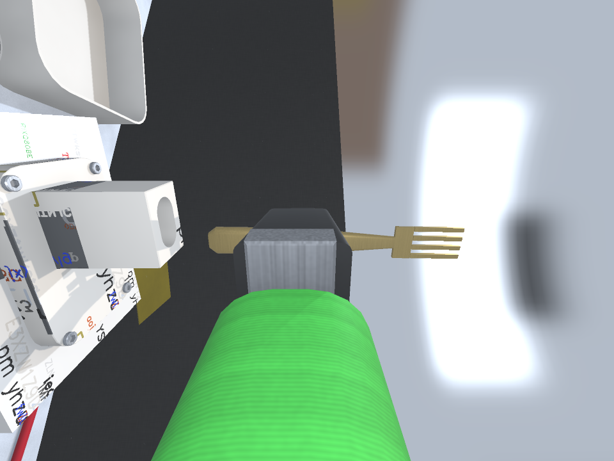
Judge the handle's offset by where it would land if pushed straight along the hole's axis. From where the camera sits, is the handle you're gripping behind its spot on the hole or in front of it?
Behind
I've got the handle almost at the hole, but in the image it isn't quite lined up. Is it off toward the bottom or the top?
bottom
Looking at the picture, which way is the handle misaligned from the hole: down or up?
Down
